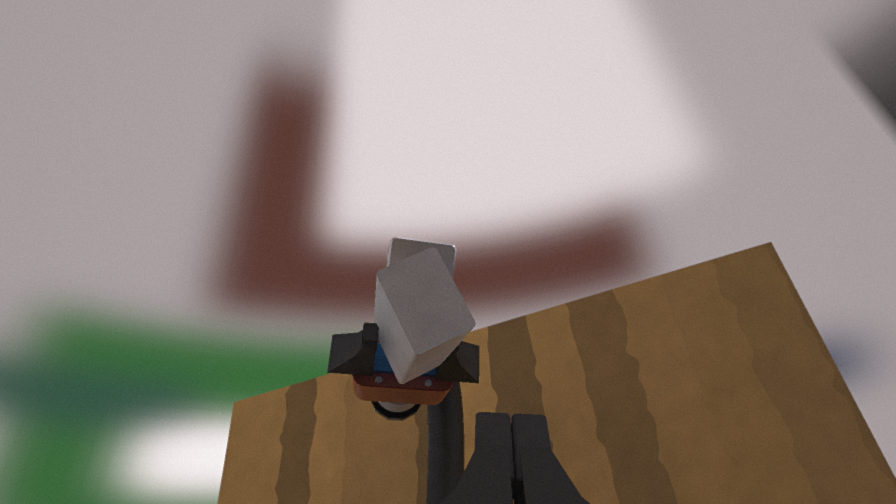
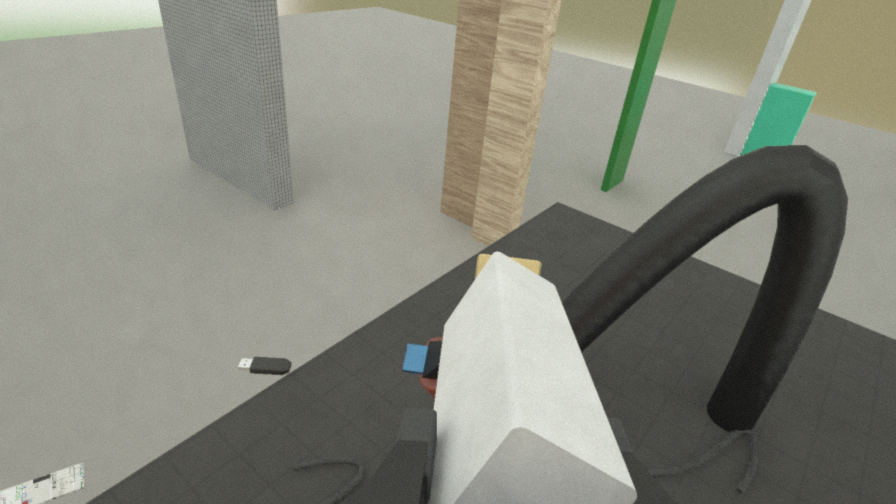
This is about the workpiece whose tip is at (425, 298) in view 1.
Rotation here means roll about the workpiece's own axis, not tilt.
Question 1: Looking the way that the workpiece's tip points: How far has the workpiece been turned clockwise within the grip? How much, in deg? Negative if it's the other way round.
31
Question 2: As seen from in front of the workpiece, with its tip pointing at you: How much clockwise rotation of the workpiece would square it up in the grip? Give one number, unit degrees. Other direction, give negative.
31
